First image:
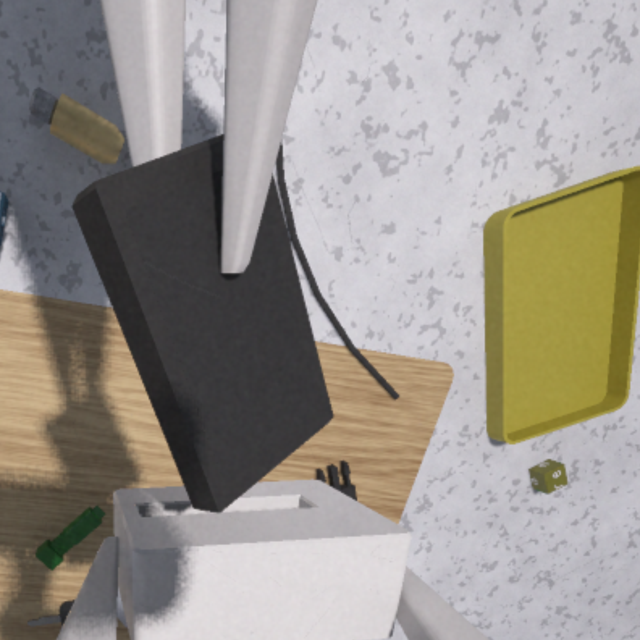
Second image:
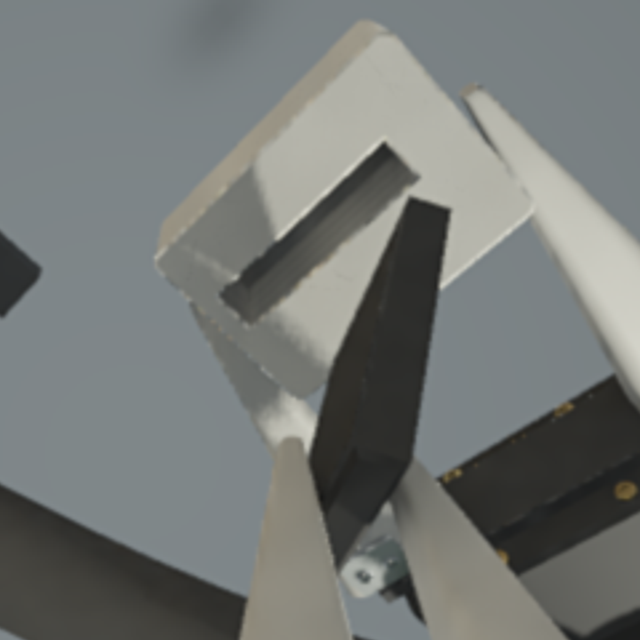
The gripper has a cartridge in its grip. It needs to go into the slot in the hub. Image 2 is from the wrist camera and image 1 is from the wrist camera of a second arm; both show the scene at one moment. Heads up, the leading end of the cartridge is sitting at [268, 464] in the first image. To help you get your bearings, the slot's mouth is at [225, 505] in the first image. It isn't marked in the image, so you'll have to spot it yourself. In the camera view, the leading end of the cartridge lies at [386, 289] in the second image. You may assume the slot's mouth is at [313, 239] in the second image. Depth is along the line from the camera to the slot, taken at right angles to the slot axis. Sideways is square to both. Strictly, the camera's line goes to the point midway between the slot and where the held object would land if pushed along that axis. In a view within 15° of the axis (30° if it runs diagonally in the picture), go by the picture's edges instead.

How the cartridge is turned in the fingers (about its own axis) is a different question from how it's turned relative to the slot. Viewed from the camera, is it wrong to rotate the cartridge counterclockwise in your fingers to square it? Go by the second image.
No
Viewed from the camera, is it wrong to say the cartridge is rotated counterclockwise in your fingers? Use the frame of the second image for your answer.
Yes
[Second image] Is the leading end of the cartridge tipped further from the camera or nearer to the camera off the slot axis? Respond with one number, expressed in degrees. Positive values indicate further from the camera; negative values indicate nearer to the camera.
-11
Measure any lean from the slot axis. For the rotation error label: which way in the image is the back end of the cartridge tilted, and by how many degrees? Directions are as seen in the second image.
Left, 20°
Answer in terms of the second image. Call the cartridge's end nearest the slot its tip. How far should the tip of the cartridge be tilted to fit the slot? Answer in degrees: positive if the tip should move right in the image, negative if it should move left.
-20°
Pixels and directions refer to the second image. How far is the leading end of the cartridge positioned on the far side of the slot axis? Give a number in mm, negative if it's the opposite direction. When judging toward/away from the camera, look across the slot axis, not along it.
+9.9
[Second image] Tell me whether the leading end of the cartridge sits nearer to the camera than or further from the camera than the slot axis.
Further
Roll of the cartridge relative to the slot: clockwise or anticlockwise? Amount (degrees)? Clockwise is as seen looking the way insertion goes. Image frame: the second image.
31° anticlockwise
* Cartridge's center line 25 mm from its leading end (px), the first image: [231, 350]
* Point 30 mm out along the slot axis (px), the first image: [232, 375]
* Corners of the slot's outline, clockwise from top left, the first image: [137, 504], [299, 495], [316, 506], [143, 516]
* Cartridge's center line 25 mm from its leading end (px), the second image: [366, 383]
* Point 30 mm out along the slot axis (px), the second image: [329, 295]
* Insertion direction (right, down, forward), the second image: [0.09, -0.51, 0.86]
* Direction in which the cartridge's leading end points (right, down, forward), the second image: [0.31, -0.73, 0.61]
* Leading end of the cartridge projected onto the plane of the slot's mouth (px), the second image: [376, 266]
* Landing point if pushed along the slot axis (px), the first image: [263, 521]
